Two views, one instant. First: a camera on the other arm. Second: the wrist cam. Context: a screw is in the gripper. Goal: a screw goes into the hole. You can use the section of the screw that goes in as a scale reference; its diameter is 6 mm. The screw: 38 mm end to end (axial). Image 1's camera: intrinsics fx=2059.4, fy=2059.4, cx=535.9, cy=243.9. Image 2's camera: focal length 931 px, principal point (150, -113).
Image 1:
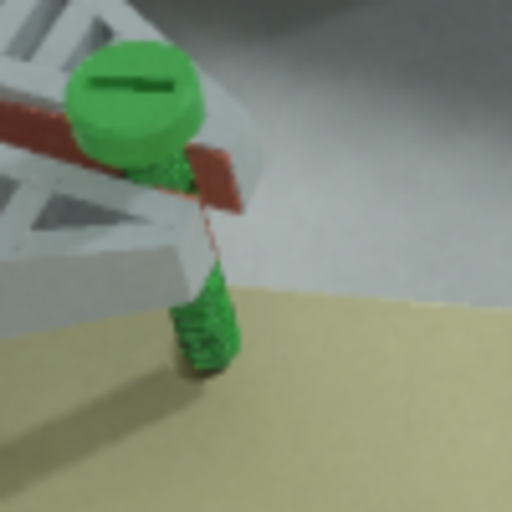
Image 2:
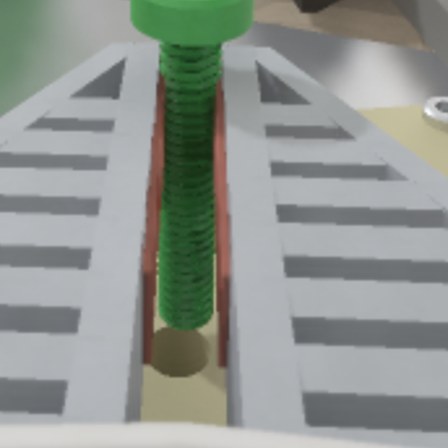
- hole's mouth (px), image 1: (200, 353)
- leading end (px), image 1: (213, 346)
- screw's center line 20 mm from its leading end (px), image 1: (172, 219)
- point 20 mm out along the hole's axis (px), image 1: (160, 228)
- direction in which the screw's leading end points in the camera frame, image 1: [0.06, 0.62, 0.78]
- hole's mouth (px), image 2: (177, 350)
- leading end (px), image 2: (185, 310)
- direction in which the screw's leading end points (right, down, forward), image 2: [0.00, 0.94, 0.33]
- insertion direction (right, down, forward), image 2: [0.00, 0.94, 0.33]
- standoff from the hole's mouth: 3 mm
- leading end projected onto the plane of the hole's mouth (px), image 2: (185, 333)
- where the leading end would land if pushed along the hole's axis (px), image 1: (218, 364)
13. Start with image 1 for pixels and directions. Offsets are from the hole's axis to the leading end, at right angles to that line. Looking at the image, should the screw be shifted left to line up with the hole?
Yes
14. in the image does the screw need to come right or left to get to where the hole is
left
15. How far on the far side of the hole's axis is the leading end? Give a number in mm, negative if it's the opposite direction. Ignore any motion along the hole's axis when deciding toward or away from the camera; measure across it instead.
-2
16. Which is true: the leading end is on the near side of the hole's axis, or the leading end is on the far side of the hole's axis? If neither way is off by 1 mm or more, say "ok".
near side
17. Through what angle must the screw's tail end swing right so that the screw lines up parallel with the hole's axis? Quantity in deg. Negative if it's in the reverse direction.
0
